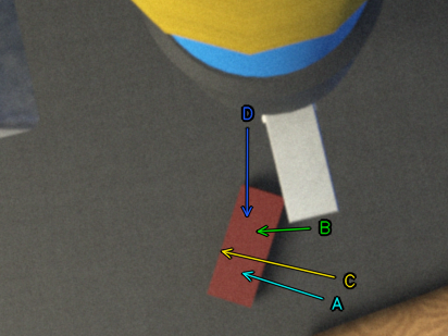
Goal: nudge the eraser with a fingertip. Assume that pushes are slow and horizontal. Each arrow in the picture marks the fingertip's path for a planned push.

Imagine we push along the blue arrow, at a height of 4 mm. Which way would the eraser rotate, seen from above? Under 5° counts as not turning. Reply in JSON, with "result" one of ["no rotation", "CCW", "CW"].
{"result": "no rotation"}
